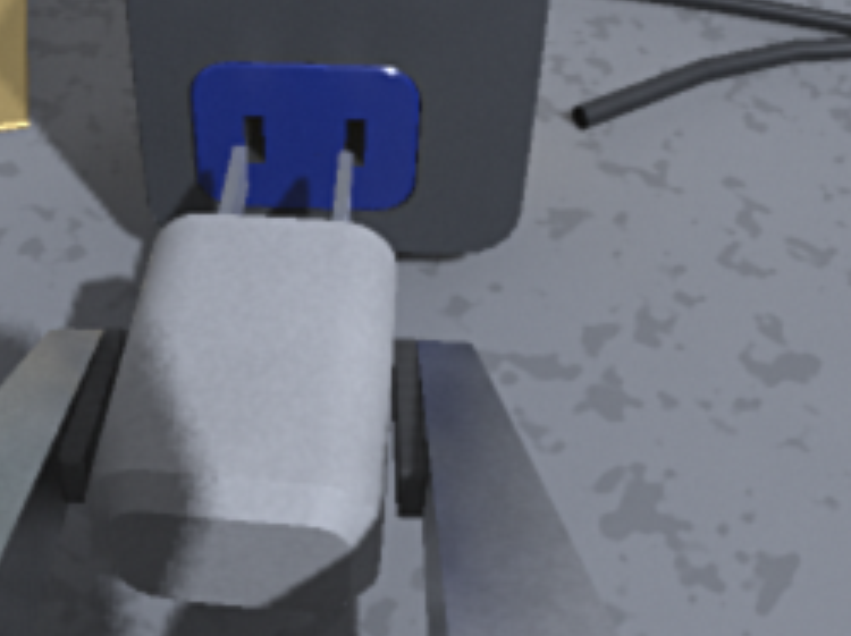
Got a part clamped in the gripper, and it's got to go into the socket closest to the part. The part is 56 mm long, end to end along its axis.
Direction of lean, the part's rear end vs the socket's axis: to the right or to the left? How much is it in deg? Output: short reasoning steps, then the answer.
Tip at (293, 168)
50 mm back along its center line: (238, 512)
If it were straight, that would be at (254, 510)
The difference has a component of 15.6 px to the left
At about 11.21 px/mm, that's 15.6 / 11.21 = 1.4 mm
Its rear end leans asin(1.4 / 50) = 2° that way, so its tip points to the right
Final answer: Left, 2°

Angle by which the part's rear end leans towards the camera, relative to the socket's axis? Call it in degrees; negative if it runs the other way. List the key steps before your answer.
If it were straight, the part would be seen about 38° from end-on
It's seen about 39° from end-on
Its rear end leans 39 - 38 = 1° further from the camera, so its tip points nearer to the camera
Final answer: -1

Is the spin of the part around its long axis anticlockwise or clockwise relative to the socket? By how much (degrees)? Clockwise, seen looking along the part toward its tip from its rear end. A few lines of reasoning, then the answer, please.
Across its tip, its midline runs from (235, 164) to (352, 171)
Matched to the socket, that would run from (235, 165) to (352, 171)
So it's rolled about 0°
Final answer: 0°

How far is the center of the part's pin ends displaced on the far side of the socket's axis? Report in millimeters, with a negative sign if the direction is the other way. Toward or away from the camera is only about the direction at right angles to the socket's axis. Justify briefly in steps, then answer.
Tip at (293, 168), socket at (304, 141)
Gap along the axis ≈ 6.9 mm
Pushed straight in, it lands at (297, 134)
Its miss has a component of 5.5 px nearer to the camera
Scale that way ≈ 6.4 px/mm
Offset = 5.5 / 6.4 = 0.9 mm
Final answer: -0.9

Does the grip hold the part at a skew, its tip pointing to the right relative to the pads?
Yes

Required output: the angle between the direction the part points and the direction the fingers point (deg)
16°
